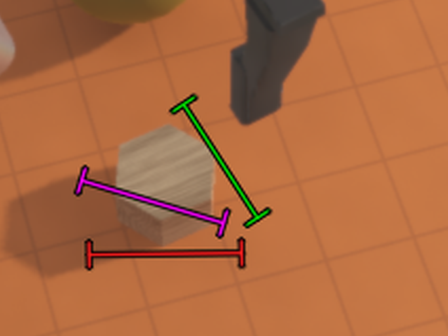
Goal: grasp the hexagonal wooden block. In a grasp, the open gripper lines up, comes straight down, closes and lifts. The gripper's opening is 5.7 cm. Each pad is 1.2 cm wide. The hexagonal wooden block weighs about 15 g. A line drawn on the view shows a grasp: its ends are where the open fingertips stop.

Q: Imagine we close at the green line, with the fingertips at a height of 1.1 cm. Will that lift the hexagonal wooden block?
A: No
